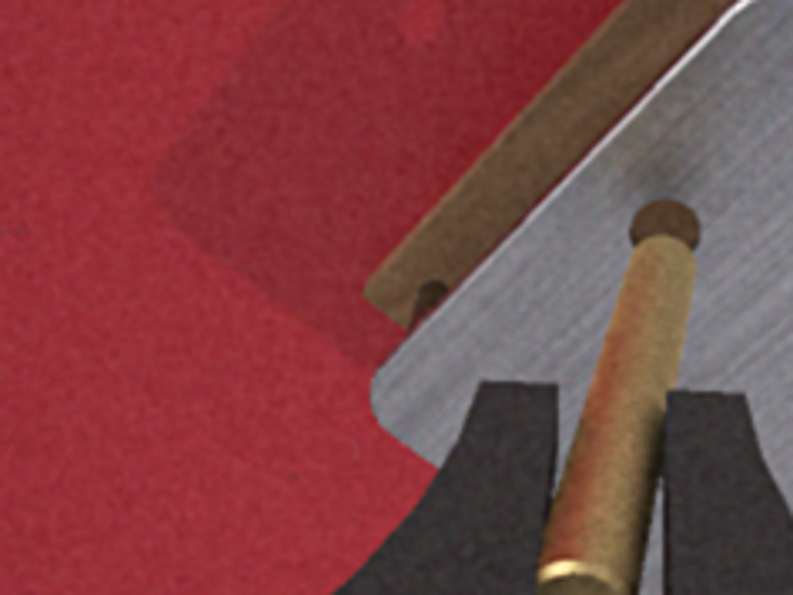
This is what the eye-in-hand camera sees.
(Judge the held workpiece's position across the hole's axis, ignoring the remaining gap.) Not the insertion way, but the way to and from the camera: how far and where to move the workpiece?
1 mm farther from the camera
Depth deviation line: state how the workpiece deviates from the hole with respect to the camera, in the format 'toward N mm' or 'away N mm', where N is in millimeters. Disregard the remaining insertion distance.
toward 1 mm
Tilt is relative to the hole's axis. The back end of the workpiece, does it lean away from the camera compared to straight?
No
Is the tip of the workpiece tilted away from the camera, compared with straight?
Yes
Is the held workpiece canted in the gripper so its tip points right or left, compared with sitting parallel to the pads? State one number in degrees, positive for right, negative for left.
6
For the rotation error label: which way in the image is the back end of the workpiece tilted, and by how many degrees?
Left, 5°
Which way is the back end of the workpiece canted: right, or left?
It's canted left.
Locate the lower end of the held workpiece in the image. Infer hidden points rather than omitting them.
(662, 267)
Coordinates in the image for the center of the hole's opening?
(665, 232)
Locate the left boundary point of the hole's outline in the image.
(629, 233)
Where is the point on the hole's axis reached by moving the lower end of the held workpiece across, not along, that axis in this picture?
(665, 274)
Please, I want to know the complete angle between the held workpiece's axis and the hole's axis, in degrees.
9°
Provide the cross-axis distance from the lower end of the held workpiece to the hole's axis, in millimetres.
1 mm
